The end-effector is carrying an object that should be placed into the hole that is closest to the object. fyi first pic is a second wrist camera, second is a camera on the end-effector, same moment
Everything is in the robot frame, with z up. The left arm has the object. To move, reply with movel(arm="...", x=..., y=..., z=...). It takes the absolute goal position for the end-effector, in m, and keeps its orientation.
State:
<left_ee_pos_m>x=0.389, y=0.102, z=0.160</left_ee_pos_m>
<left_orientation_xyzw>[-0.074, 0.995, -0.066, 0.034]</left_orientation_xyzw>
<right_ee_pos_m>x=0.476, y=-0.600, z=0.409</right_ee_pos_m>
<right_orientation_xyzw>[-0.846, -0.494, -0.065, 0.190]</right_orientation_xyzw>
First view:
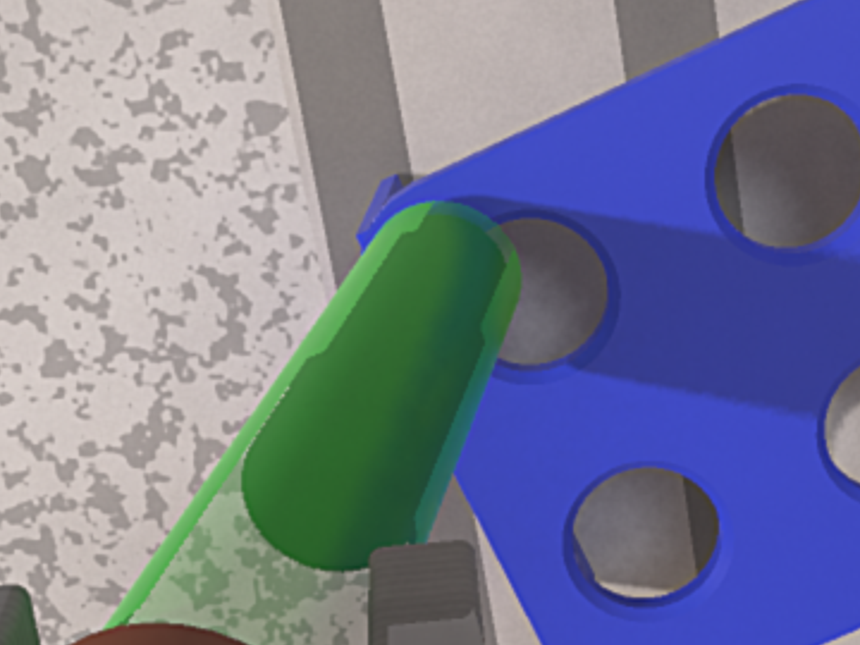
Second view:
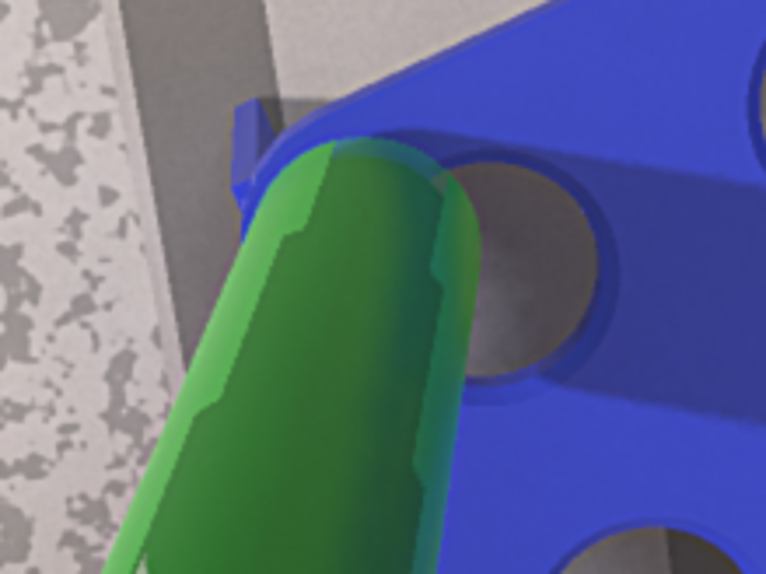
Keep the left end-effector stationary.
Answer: movel(arm="left", x=0.389, y=0.102, z=0.160)
